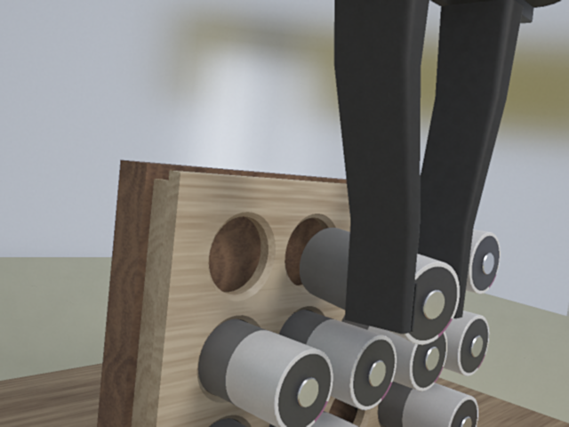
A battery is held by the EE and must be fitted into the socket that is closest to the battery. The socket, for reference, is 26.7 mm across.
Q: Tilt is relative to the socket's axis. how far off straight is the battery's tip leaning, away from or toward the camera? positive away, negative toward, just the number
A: +9°

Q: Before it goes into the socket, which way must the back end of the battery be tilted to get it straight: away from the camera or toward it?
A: The back end must be tilted 9° away from the camera.

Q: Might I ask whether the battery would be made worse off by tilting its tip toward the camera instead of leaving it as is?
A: No

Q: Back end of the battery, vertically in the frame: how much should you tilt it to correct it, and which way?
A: 5°, up

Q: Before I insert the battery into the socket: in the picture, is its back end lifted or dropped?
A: Dropped

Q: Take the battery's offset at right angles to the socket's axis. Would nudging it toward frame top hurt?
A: No

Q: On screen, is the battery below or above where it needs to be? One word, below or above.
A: below
